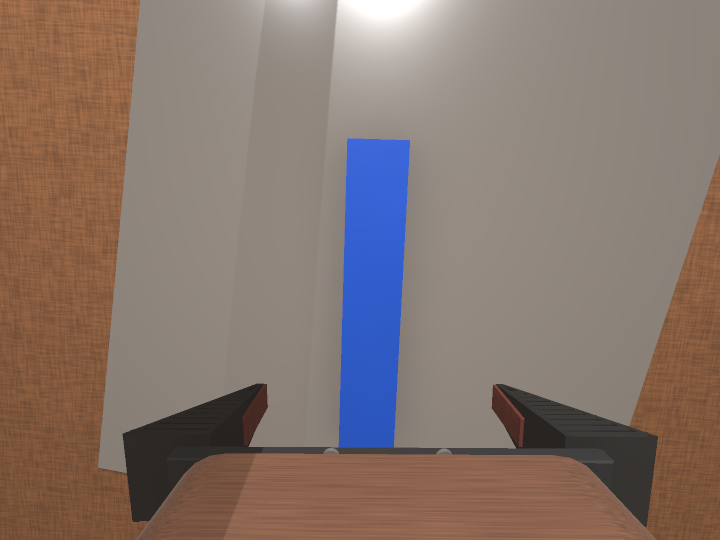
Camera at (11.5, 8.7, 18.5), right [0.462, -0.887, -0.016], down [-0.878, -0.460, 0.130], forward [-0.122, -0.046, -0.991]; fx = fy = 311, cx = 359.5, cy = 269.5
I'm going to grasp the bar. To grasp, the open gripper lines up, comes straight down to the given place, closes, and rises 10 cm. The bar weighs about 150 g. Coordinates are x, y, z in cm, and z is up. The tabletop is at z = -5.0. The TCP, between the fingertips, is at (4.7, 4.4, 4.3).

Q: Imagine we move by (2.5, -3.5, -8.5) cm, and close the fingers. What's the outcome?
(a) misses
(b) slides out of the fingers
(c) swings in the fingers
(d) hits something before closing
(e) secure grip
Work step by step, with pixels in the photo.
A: Open fingertips: (358, 328) and (503, 328)
Their height above the table: 0.7 cm
Way in: a finger hits the bar at (357, 324).
Answer: d
